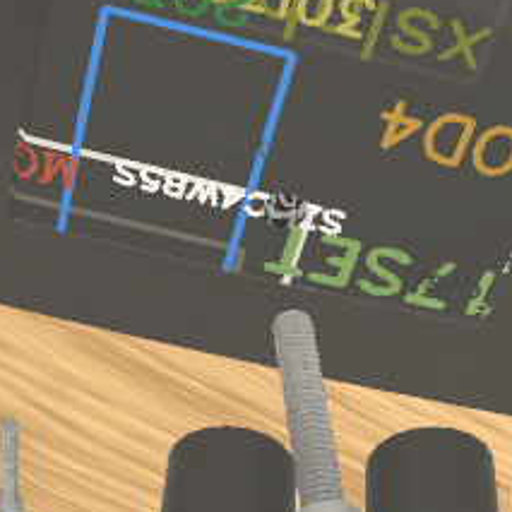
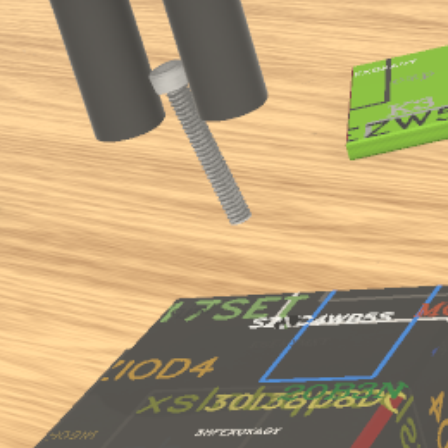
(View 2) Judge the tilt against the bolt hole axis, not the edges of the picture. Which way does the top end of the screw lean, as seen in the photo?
Left
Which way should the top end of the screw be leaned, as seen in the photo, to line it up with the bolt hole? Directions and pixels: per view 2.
Right
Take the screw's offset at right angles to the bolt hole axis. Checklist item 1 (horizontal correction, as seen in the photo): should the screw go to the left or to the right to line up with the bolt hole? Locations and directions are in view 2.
Right
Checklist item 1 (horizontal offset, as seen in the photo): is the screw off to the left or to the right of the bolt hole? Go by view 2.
Left
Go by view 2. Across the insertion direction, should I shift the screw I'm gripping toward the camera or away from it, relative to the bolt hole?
I should shift it away from the camera.
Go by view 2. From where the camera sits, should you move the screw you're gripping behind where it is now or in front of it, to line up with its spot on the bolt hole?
Behind
